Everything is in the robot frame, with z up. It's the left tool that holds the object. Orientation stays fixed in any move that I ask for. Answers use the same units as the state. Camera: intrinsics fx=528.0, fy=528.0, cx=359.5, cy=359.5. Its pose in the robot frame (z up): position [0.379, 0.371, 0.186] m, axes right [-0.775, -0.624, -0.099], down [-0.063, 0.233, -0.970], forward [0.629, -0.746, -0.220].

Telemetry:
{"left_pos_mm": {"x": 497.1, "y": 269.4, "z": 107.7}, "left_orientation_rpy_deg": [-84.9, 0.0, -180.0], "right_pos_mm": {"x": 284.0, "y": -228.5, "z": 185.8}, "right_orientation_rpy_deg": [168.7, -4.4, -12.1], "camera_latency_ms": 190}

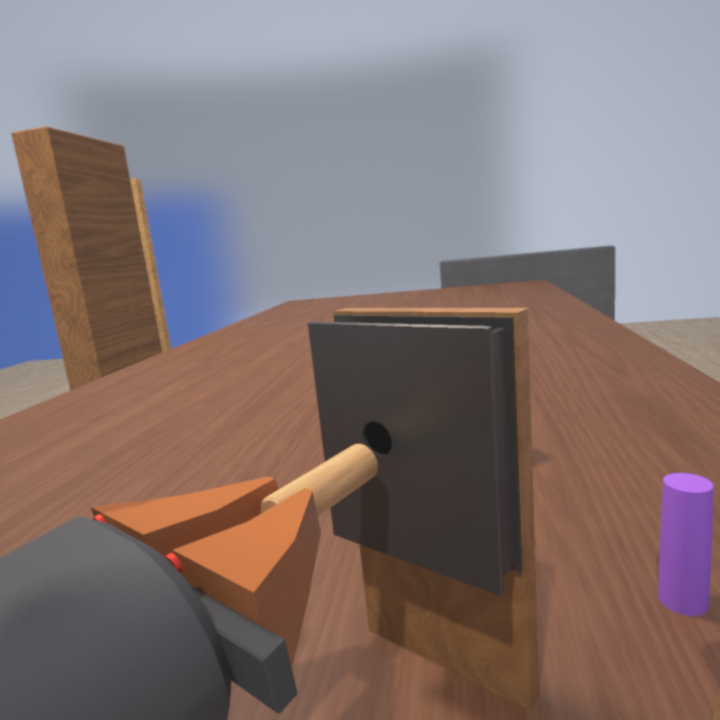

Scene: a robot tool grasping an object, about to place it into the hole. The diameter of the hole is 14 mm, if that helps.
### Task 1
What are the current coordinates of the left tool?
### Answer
{"x": 497.1, "y": 269.4, "z": 107.7}
